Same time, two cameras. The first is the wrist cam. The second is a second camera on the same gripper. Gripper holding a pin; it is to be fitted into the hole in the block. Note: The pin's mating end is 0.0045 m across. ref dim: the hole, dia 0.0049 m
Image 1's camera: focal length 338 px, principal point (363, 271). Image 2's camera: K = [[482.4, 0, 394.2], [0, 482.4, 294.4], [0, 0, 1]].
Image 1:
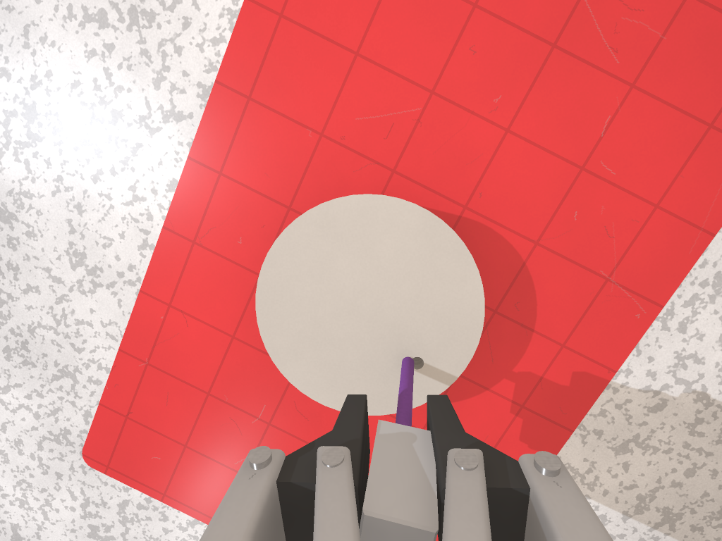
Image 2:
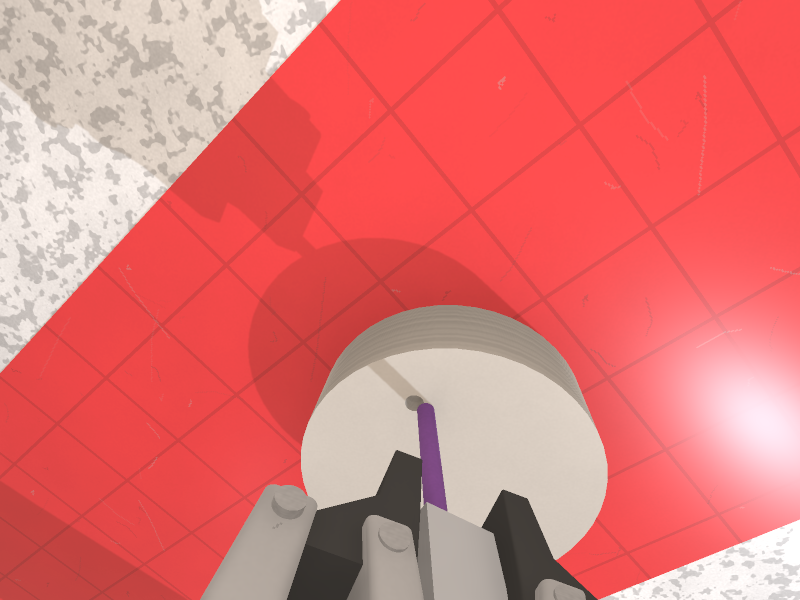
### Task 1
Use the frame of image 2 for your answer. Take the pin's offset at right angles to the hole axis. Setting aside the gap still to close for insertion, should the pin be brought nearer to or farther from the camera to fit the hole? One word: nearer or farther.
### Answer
nearer
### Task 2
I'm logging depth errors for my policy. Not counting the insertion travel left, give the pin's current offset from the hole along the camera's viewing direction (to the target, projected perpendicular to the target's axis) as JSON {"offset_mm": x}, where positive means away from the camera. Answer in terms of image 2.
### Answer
{"offset_mm": 1}
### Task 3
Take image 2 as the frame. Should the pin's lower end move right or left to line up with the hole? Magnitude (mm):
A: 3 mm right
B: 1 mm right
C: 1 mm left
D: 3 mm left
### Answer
D
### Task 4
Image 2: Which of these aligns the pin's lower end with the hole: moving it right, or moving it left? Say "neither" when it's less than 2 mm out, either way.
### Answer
Left
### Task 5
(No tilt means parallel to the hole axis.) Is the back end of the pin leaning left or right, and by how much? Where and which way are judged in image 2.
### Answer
Right, 6°
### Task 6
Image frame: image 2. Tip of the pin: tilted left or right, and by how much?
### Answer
Left by 6°
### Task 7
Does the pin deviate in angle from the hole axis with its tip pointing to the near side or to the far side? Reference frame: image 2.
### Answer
Far side
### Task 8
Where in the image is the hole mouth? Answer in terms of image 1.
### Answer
(417, 363)
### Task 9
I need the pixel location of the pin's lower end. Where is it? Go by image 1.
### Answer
(408, 362)
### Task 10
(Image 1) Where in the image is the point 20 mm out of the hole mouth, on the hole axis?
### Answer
(421, 391)
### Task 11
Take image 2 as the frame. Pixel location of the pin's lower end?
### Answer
(425, 410)
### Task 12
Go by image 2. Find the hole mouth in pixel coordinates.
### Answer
(414, 403)
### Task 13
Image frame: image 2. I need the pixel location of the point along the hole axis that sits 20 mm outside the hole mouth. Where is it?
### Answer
(407, 457)
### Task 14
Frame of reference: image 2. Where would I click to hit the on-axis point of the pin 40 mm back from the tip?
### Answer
(438, 538)
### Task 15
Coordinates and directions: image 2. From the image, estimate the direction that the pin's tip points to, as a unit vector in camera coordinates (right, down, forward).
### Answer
[0.00, -0.35, 0.94]
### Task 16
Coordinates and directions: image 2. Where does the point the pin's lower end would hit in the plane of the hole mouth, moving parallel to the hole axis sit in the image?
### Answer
(425, 409)
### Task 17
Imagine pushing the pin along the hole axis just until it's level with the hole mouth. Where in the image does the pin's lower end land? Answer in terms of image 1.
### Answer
(408, 361)
